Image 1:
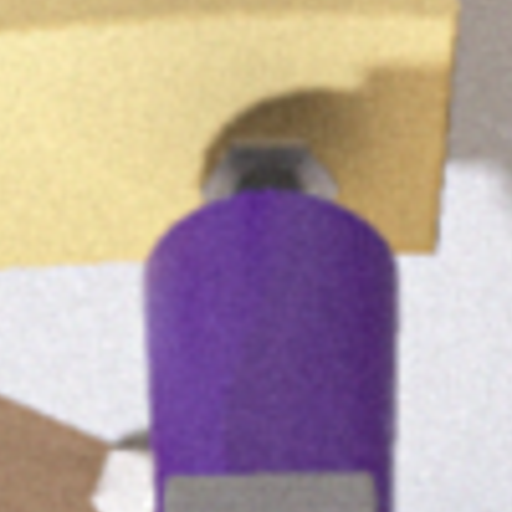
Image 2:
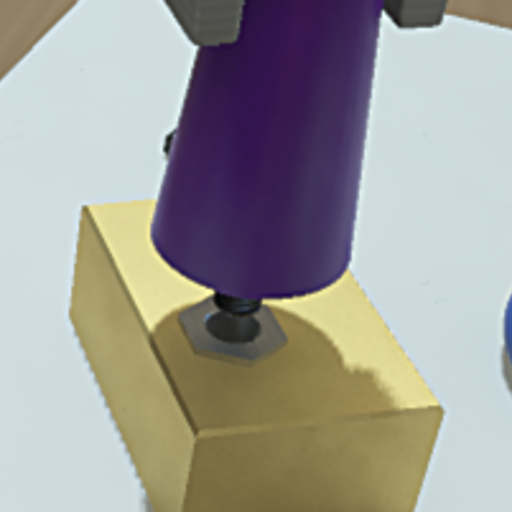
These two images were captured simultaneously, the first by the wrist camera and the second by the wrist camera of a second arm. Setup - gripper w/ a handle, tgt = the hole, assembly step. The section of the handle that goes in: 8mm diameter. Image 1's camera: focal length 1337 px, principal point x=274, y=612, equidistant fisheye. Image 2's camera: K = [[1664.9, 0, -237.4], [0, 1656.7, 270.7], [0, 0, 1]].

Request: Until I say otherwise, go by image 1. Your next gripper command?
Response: It's lined up and straight, so push it straight in.

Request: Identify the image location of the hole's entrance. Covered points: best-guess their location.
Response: x=269, y=192

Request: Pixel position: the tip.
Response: x=269, y=217

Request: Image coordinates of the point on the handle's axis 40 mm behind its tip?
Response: x=274, y=466

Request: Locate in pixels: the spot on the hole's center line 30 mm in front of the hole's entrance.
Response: x=272, y=364

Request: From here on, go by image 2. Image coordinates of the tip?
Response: x=236, y=303

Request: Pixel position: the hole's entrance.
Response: x=232, y=325

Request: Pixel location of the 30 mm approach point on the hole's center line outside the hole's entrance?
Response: x=261, y=176

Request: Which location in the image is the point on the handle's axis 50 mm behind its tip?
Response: x=289, y=35

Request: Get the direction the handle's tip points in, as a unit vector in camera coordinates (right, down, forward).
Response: [0.02, 0.79, 0.61]

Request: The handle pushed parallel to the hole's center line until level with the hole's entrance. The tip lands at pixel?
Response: x=232, y=325

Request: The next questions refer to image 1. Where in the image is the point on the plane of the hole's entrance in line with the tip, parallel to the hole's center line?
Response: x=269, y=192

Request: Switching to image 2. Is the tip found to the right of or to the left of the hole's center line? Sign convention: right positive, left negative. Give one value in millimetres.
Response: 0.0
